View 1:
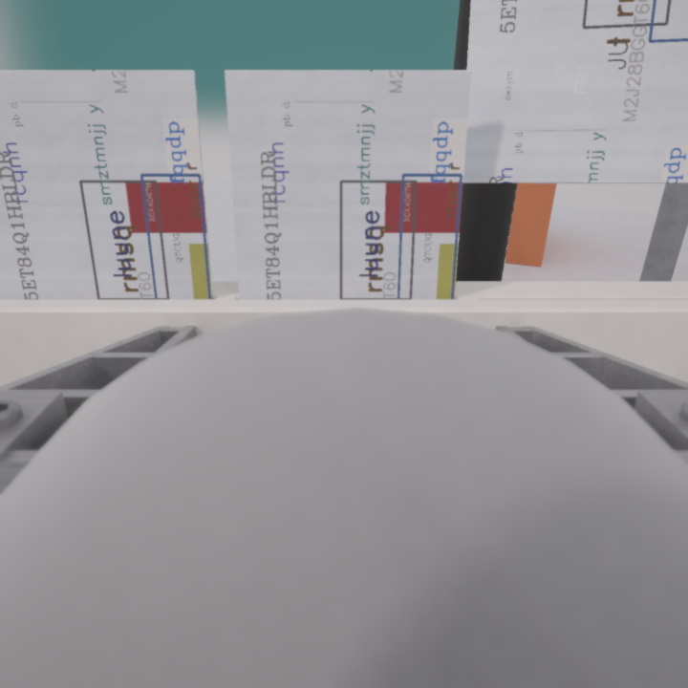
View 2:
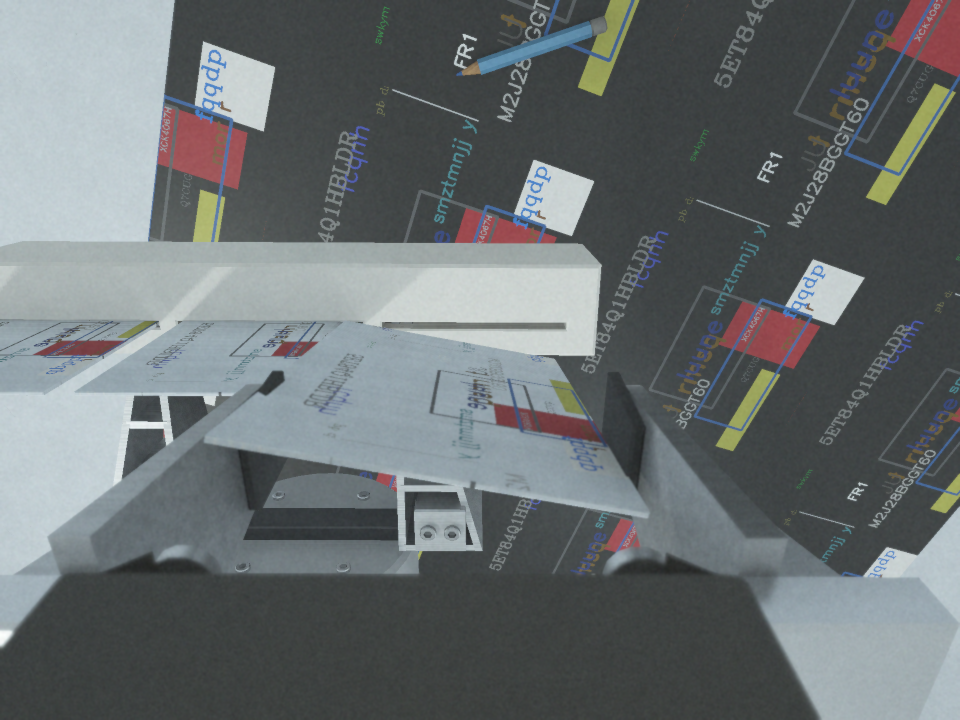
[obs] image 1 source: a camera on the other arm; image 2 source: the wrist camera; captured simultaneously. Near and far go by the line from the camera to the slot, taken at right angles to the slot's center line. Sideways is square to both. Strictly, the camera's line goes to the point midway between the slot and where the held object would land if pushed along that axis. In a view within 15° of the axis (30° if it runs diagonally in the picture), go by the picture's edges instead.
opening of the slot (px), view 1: [588, 297]
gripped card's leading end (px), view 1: [574, 183]
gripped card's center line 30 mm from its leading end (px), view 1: [587, 47]
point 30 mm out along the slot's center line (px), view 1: [608, 173]
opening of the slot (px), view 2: [474, 326]
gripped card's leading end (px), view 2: [450, 341]
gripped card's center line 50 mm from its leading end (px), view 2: [442, 395]
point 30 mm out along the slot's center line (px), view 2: [473, 361]
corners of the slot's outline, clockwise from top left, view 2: [382, 322], [565, 323], [565, 329], [382, 329]
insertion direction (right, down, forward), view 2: [0.00, -0.35, 0.94]
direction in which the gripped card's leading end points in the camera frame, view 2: [-0.02, -0.22, 0.98]
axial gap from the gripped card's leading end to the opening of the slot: 27 mm
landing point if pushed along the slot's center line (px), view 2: [454, 311]
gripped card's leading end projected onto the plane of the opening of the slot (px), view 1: [558, 293]
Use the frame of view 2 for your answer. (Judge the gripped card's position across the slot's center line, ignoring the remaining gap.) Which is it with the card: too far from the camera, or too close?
Too close to the camera, 4 mm.
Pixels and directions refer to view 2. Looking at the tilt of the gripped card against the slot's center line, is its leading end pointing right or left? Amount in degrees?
left, 0.3 degrees
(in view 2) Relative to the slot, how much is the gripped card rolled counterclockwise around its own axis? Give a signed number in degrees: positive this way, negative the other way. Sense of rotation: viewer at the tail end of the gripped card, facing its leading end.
-10.5
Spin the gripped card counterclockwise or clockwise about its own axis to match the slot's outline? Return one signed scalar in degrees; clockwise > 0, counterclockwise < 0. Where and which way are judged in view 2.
-10.5
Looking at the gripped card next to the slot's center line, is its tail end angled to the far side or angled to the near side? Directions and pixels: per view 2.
near side
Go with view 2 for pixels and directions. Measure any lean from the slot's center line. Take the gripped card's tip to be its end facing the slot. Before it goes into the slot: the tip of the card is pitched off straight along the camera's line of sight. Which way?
Away from the lens
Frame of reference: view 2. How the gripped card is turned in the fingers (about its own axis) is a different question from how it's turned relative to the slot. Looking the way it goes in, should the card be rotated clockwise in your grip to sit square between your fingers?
No
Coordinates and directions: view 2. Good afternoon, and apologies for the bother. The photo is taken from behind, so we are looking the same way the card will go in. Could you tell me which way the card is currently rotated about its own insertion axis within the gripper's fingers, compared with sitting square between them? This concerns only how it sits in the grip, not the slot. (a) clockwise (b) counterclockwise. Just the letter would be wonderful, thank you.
a
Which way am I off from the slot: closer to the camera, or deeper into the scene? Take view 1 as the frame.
Deeper into the scene.
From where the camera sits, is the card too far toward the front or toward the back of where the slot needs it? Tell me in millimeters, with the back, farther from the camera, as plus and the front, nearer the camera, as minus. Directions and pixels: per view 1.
+2 mm
